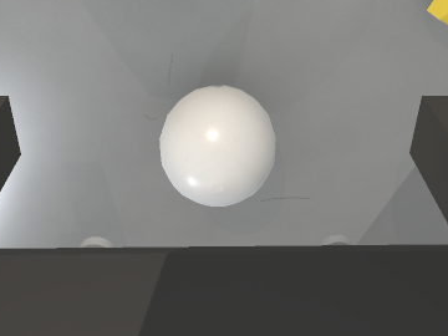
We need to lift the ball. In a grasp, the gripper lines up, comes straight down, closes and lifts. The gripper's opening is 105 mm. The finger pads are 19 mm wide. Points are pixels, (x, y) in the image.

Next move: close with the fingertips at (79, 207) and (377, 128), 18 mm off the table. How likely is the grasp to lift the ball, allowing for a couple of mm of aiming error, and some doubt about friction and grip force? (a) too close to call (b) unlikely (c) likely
c
